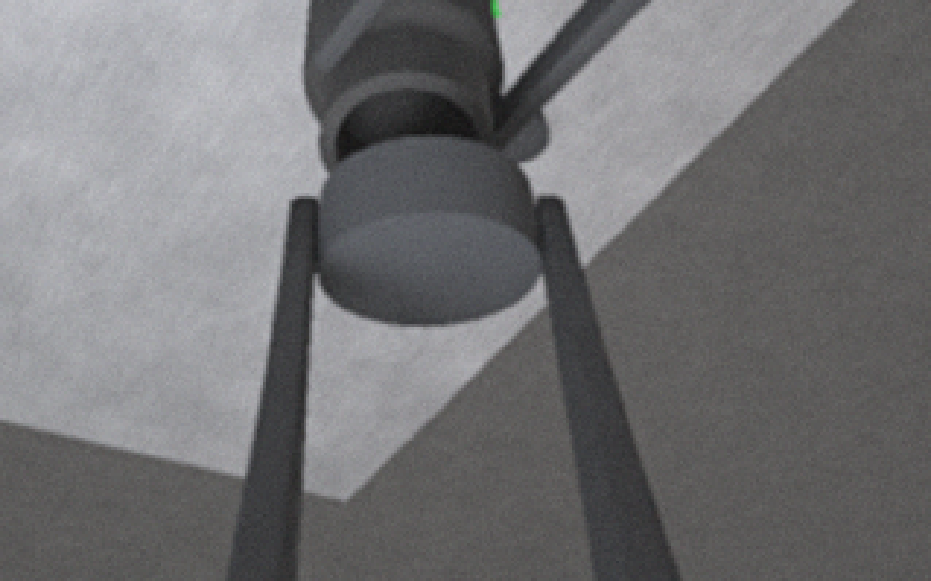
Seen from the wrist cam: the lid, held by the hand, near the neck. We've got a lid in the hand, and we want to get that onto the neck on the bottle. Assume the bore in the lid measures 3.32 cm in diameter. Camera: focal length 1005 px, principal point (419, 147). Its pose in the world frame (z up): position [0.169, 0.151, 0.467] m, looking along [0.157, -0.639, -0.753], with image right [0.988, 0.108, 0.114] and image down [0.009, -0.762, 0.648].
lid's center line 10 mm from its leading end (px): (428, 251)
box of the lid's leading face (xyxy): [318, 135, 532, 257]

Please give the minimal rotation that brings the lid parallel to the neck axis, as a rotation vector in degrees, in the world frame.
[-15, -1, -1]
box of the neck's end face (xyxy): [321, 77, 490, 211]
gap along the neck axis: 16.1 mm

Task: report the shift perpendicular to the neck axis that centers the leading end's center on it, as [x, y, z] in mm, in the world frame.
[-2.8, -1.0, -0.2]

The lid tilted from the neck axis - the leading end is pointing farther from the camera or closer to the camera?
closer

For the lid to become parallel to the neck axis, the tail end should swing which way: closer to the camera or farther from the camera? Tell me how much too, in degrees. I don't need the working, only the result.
closer, 15°
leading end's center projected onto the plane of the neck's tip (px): (422, 144)
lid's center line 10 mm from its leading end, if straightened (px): (428, 241)
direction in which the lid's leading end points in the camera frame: [-0.03, -0.79, 0.61]
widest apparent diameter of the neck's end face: 169 px
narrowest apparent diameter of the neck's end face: 133 px
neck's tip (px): (406, 147)

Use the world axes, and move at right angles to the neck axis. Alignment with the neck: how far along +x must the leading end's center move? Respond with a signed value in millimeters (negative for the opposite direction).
-2.8

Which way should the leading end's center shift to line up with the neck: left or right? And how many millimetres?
left, 3.0 mm

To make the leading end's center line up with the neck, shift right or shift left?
left
